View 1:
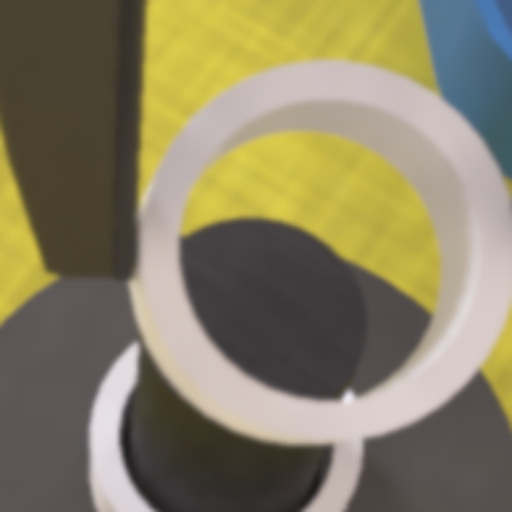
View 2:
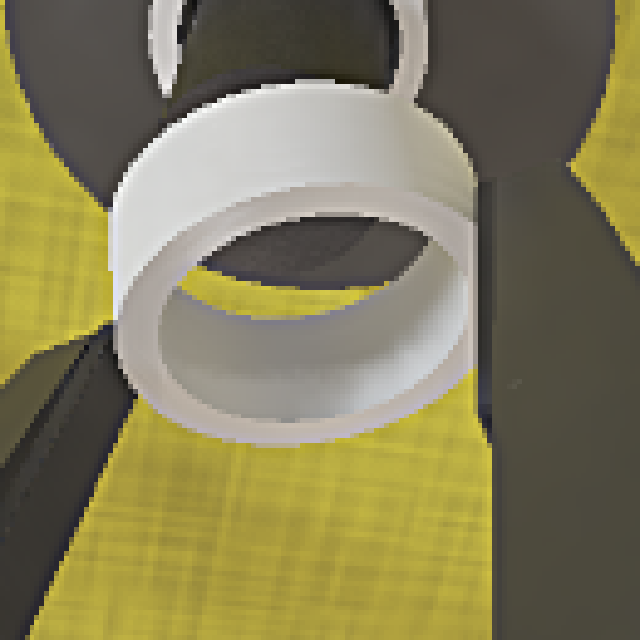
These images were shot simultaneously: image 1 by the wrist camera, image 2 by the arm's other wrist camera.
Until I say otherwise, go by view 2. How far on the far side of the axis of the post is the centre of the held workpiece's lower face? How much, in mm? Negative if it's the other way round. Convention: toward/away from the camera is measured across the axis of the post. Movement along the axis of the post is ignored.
-1.7
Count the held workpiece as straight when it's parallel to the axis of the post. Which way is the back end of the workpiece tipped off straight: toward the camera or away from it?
The back end is tipped away from the camera.
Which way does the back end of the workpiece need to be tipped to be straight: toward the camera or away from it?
The back end needs to be tipped toward the camera.
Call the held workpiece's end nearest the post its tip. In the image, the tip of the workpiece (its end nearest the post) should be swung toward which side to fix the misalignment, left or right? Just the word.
right
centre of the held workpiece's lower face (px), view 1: (303, 269)
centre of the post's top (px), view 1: (253, 317)
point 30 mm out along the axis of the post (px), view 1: (287, 172)
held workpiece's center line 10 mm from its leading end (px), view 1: (323, 255)
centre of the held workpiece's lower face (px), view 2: (298, 220)
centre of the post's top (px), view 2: (270, 174)
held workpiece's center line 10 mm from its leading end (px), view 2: (313, 299)
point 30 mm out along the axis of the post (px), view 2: (244, 340)
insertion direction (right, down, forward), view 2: [-0.10, -0.46, 0.88]
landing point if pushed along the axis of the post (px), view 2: (304, 164)
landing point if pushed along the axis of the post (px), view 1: (289, 320)
